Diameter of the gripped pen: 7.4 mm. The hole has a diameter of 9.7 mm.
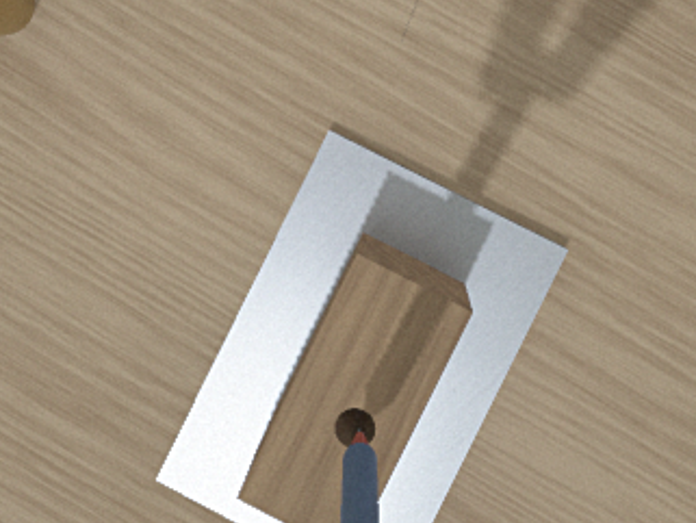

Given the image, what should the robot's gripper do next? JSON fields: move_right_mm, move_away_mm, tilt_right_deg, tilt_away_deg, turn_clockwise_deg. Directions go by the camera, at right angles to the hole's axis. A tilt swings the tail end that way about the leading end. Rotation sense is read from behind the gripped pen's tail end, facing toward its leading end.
{"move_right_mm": -1.1, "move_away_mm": 0.0, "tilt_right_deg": -3, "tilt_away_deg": 0, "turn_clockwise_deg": 0}
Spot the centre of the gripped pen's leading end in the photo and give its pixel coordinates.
[359, 429]
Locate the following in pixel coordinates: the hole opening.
[355, 428]
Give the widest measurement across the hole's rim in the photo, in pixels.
41 px
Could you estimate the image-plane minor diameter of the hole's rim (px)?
40 px
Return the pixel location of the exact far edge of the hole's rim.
[352, 448]
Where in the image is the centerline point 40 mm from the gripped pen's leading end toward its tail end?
[359, 516]
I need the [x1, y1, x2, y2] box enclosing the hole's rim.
[334, 408, 375, 449]
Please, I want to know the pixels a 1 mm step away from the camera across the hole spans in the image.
4.2
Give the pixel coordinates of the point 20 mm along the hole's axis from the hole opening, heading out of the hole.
[349, 466]
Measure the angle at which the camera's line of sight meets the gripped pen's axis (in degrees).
22°
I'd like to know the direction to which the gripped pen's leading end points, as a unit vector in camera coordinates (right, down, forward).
[0.00, 0.00, 1.00]
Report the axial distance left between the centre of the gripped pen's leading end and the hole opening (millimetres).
0.2 mm
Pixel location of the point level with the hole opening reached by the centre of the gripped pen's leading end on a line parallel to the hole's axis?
[359, 429]
